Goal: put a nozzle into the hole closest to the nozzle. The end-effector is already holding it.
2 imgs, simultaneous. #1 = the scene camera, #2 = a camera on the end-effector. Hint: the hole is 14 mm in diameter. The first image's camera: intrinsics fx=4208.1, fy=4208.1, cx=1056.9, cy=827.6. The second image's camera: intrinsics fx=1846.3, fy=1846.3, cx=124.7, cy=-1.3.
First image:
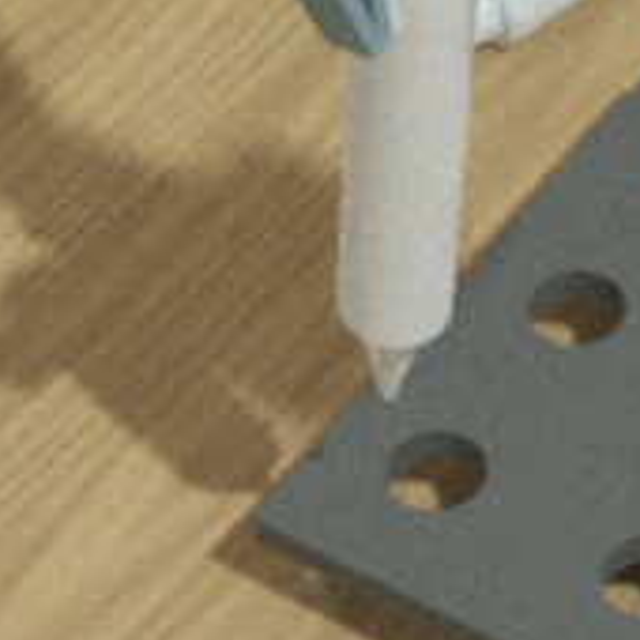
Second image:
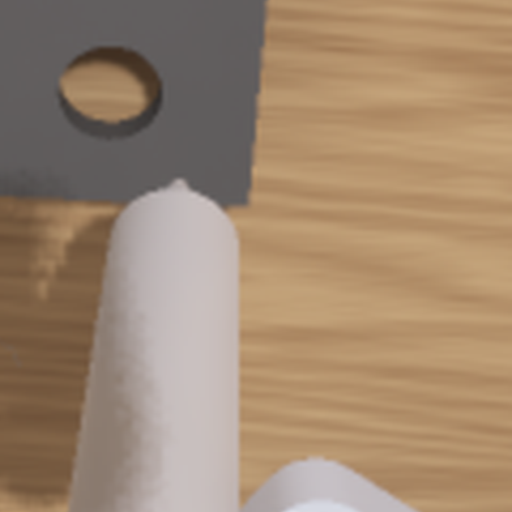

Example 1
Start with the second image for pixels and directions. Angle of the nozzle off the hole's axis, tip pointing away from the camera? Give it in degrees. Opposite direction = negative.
7

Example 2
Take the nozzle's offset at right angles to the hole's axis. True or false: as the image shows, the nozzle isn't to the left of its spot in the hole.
True

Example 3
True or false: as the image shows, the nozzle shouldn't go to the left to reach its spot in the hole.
False

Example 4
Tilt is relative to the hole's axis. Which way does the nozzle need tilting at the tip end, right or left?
Left

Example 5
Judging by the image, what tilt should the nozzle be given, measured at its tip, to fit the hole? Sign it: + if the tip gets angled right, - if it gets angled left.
-3°
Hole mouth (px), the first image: (436,470)
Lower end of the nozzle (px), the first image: (387,393)
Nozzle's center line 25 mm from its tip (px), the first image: (396,267)
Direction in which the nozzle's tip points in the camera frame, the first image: [-0.17, 0.55, 0.81]
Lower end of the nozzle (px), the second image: (178,186)
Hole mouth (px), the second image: (110,93)
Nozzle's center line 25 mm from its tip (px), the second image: (171,276)
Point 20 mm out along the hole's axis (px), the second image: (109,165)
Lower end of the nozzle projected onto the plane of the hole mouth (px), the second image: (173,94)
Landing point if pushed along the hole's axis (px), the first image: (403,512)

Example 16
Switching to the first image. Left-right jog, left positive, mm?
-5 mm

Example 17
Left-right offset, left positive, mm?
5 mm
